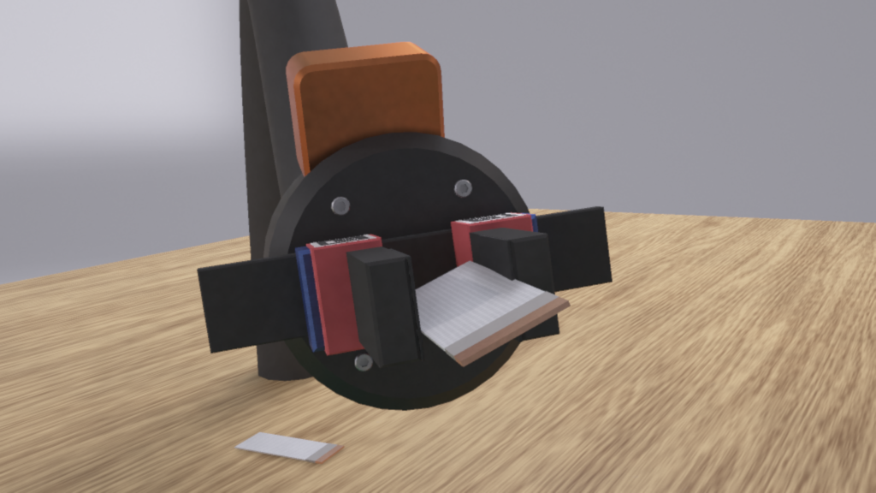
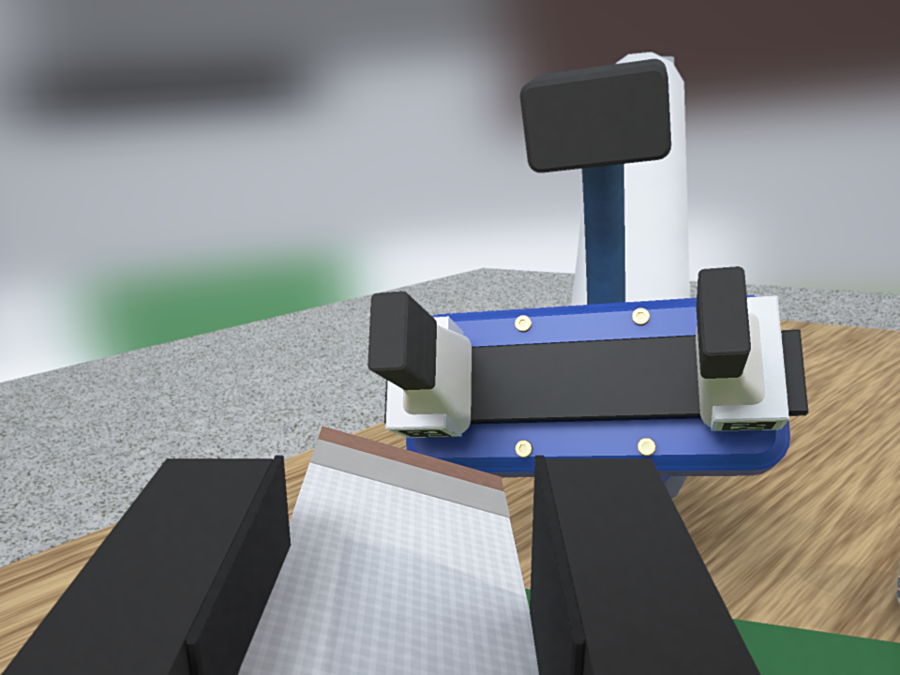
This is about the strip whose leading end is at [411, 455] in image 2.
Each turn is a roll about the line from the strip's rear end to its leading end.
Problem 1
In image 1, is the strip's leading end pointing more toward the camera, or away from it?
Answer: Toward
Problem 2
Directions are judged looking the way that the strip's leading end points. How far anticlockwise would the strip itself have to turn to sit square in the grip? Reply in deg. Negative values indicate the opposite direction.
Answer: 18.3
